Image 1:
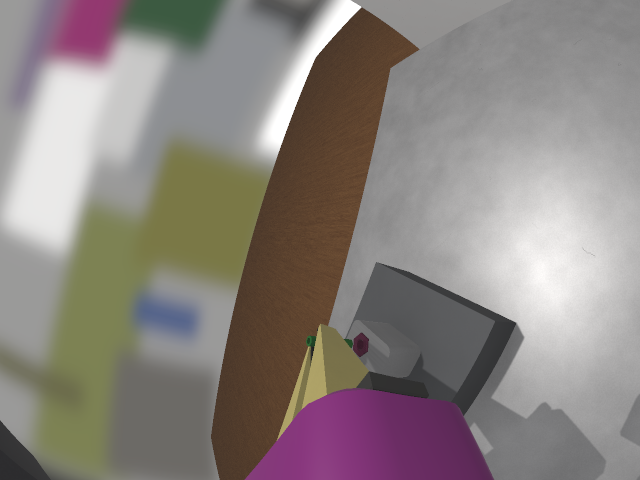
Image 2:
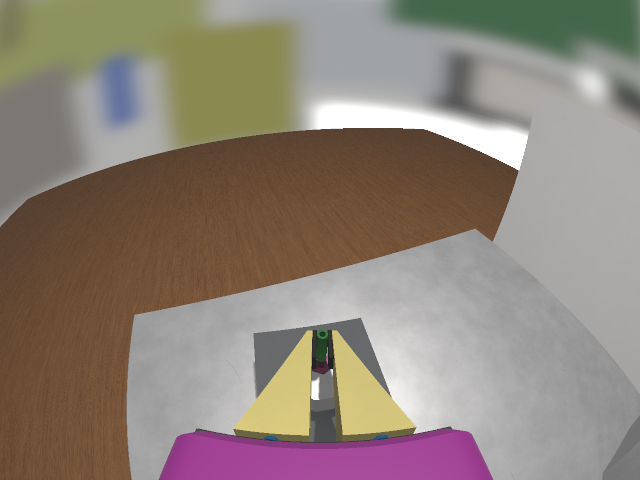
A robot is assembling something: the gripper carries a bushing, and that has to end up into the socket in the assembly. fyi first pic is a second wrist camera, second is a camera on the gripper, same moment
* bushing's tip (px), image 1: (349, 344)
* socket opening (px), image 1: (359, 344)
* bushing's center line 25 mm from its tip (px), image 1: (313, 341)
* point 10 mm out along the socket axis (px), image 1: (346, 344)
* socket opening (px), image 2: (321, 363)
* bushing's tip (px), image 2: (321, 357)
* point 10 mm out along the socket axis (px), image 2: (321, 356)
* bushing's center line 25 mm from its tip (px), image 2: (322, 337)
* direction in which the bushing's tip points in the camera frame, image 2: [-0.02, 0.81, 0.58]
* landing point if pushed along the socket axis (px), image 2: (321, 363)
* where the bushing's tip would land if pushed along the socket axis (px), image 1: (359, 344)

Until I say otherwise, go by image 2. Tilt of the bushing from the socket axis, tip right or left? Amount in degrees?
0°
